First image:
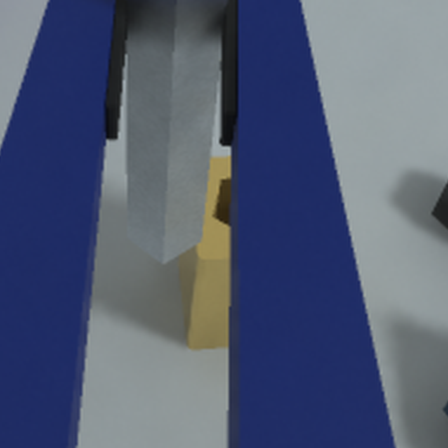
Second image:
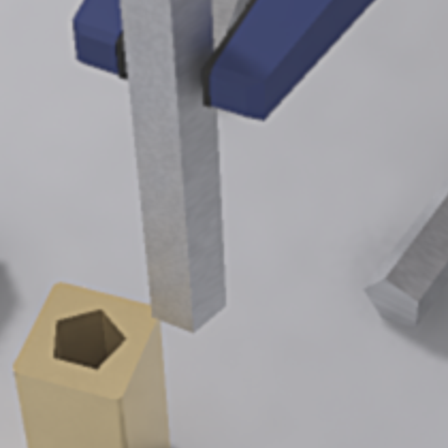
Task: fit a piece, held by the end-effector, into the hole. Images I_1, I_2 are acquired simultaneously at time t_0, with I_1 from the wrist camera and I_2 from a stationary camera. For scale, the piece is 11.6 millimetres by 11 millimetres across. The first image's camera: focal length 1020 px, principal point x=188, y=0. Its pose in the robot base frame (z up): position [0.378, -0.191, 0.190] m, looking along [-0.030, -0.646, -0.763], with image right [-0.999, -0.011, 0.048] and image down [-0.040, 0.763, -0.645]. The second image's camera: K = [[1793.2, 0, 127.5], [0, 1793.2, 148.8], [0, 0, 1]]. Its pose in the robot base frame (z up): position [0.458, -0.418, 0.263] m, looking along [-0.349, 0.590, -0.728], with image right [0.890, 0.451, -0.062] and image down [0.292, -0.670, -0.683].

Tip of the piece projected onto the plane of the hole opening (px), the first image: x=163, y=248
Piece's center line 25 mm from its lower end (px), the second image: x=179, y=197
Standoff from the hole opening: 6.6 mm
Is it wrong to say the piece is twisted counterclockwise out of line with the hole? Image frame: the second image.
Yes
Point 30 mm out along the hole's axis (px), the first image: x=265, y=102
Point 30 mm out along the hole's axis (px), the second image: x=70, y=213
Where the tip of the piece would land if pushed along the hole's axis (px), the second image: x=188, y=327
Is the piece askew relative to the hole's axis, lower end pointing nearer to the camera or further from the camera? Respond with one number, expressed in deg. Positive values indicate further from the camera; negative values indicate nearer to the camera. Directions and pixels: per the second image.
1.6
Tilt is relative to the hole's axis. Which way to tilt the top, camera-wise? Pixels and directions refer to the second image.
Away from the camera.
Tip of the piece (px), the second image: x=187, y=301
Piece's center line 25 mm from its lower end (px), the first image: x=169, y=138
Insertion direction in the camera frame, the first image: [-0.05, 0.64, 0.76]
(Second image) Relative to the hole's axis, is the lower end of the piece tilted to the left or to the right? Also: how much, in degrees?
0.5° right
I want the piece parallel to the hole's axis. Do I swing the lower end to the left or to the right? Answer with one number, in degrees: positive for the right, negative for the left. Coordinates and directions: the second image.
-0.5
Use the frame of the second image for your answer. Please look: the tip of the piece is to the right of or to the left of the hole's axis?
Right
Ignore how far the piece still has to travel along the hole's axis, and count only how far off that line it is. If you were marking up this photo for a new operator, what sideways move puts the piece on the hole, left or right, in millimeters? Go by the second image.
Left, 16.1 mm
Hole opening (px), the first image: x=246, y=204
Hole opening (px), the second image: x=86, y=339
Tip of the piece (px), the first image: x=164, y=228
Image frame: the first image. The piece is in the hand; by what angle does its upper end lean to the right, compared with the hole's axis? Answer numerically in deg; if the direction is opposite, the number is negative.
-0.5
